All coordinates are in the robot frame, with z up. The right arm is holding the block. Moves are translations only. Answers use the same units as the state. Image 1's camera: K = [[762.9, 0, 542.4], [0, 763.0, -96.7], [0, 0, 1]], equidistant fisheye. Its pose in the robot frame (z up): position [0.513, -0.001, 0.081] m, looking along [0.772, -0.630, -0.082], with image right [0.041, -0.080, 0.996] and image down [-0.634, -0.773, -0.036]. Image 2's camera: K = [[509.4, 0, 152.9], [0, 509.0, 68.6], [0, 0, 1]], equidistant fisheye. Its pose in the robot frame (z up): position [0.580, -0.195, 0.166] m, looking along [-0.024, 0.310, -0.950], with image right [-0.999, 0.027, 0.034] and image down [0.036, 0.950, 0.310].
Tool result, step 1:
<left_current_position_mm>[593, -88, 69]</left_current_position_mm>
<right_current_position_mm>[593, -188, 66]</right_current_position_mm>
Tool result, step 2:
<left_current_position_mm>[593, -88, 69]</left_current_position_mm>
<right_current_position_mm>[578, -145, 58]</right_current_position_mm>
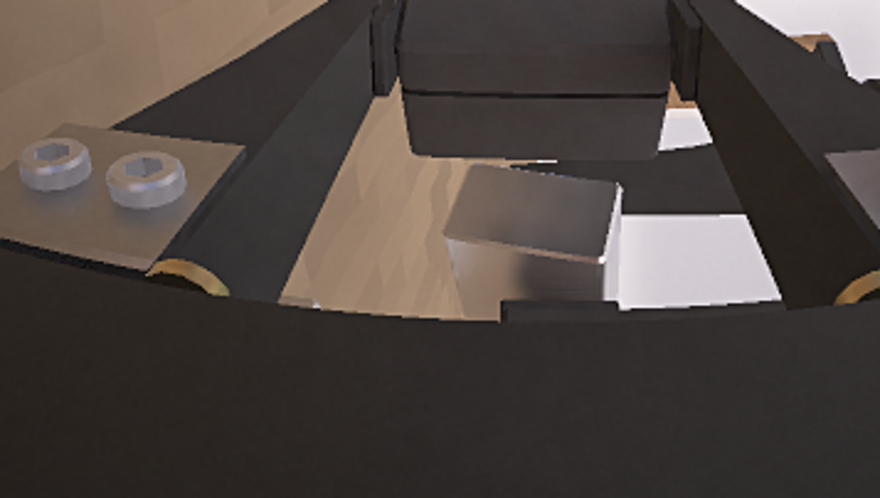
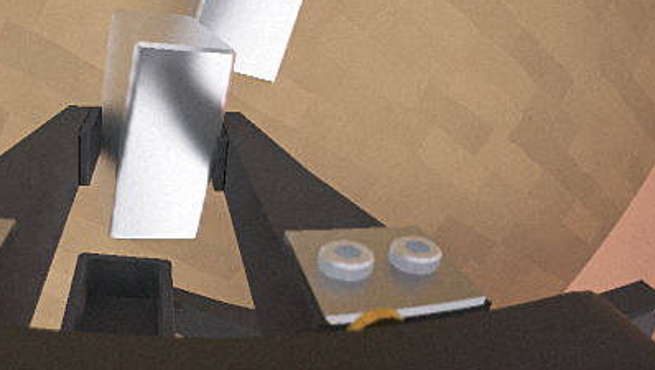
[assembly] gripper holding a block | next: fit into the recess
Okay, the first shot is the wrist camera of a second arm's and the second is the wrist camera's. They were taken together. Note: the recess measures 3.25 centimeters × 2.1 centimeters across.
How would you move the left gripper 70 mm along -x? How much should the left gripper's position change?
[-70, 0, 0]

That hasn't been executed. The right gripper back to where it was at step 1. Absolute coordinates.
[593, -188, 66]
